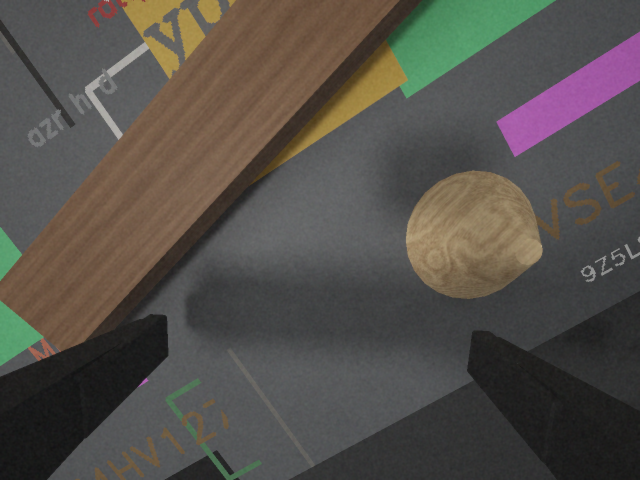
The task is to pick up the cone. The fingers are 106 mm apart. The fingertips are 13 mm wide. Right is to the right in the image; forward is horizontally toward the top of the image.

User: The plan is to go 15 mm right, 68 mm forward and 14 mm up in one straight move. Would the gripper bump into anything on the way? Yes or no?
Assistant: Yes
